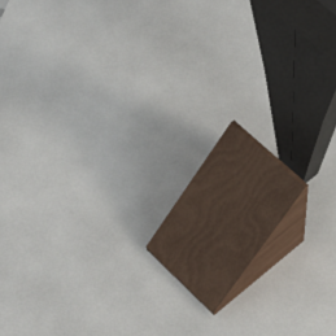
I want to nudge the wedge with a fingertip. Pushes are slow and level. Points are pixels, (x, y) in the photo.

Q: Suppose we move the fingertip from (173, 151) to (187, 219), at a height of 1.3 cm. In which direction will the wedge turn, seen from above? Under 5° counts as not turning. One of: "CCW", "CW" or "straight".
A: CCW

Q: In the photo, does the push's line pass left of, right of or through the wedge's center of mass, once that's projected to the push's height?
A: Left of it

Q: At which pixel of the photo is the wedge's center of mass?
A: (237, 216)

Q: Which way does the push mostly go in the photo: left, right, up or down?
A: down
